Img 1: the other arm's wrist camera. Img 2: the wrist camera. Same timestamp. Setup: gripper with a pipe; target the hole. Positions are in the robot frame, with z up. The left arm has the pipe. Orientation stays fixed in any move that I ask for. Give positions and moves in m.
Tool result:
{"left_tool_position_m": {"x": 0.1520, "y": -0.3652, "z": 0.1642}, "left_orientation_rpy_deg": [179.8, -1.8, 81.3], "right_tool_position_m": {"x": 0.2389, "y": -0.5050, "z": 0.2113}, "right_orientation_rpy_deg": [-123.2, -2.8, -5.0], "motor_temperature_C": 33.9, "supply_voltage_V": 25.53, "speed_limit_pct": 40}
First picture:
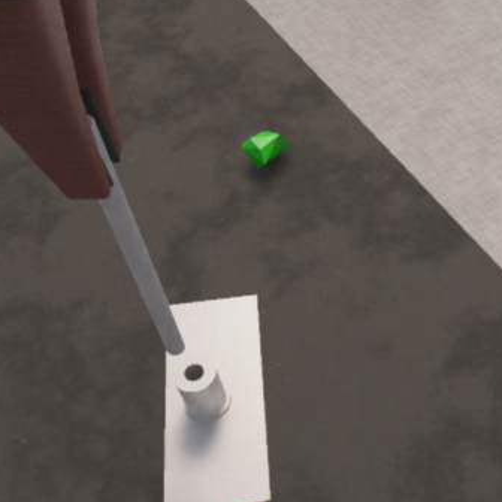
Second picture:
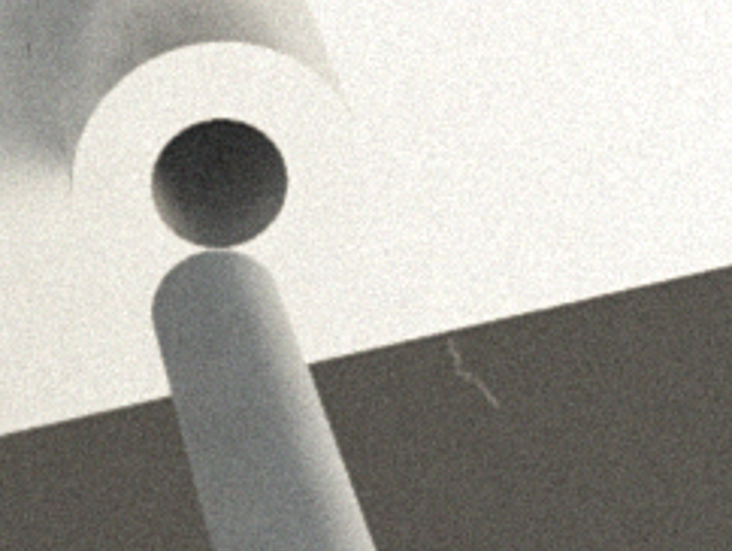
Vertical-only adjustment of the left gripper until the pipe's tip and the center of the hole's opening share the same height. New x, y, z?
{"x": 0.1520, "y": -0.3652, "z": 0.1372}

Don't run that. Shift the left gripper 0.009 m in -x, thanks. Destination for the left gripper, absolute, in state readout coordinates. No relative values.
{"x": 0.1430, "y": -0.3652, "z": 0.1642}

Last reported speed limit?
40%
